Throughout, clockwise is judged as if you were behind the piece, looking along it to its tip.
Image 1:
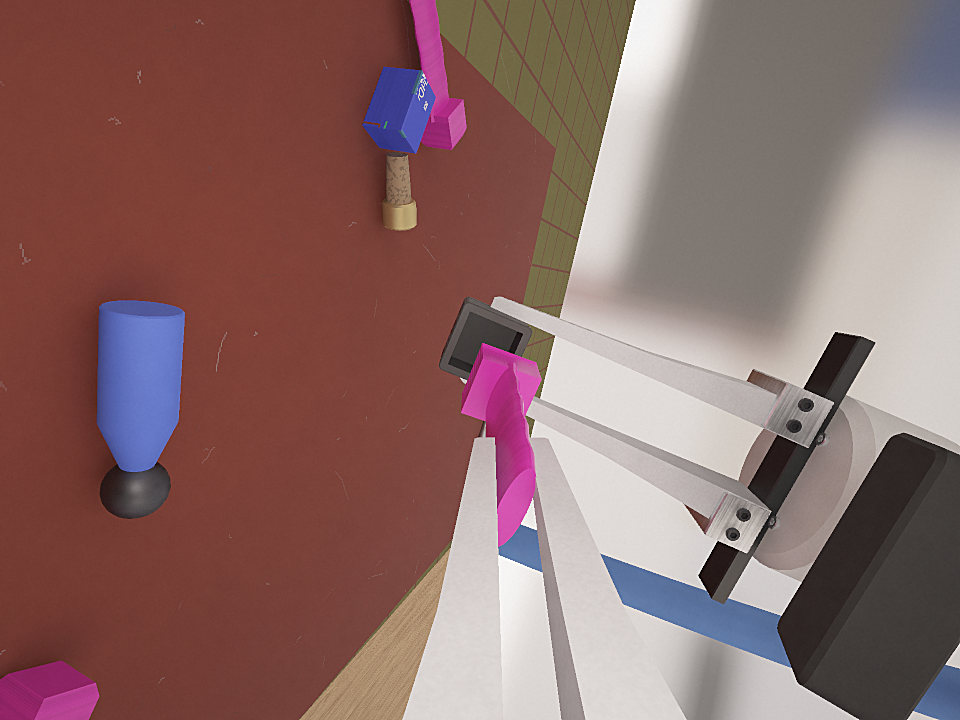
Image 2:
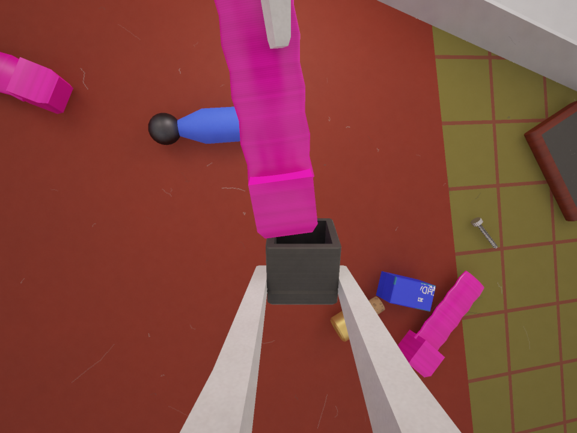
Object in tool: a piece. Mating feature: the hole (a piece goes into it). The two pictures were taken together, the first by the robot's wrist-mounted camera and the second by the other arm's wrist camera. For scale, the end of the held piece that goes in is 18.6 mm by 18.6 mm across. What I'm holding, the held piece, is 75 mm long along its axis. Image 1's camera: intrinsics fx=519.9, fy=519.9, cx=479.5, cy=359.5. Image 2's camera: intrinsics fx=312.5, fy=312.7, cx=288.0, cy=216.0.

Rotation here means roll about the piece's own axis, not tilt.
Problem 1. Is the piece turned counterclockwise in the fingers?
no
